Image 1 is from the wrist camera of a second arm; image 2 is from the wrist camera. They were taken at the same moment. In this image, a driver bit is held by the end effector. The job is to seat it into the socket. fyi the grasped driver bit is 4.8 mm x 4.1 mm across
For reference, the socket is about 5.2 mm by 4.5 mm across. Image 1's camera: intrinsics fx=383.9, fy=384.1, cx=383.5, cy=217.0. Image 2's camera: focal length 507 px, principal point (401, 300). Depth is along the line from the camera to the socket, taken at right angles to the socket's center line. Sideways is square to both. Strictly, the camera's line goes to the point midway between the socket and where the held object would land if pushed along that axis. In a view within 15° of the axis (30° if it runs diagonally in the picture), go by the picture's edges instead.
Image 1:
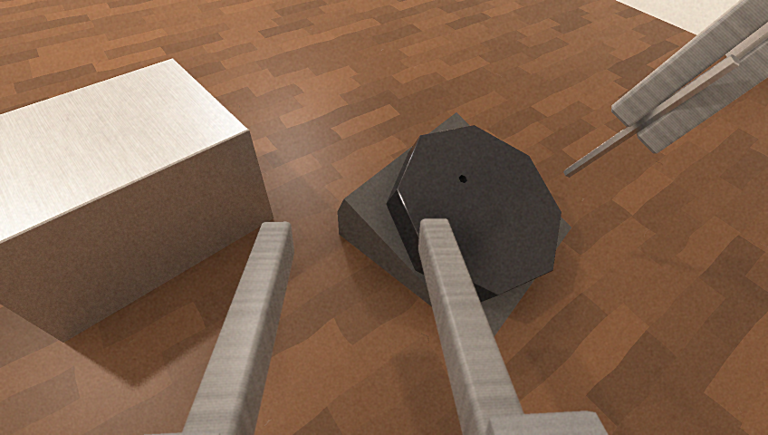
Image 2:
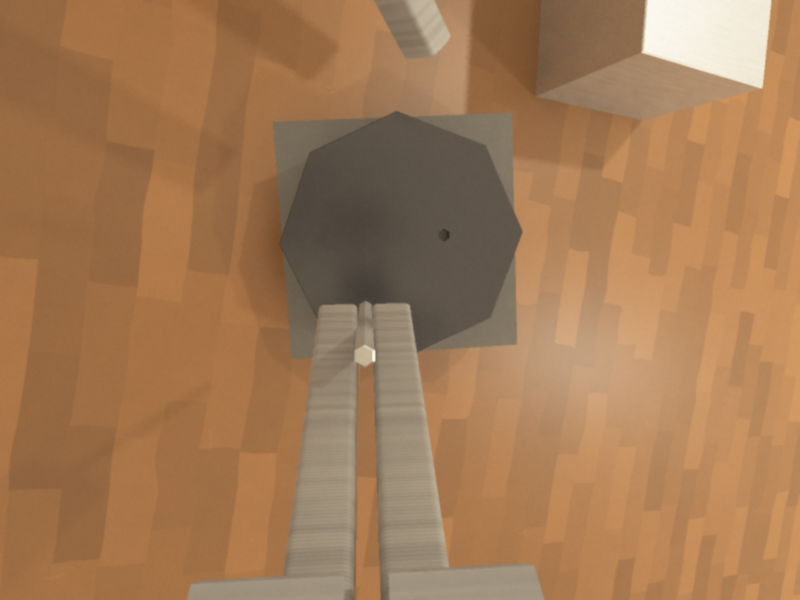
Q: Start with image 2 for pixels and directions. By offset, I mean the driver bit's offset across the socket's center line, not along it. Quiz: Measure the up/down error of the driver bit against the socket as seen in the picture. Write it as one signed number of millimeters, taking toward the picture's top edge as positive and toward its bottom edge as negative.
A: -25.6 mm
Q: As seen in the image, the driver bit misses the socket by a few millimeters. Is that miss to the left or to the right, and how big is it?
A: To the left, 32.1 mm
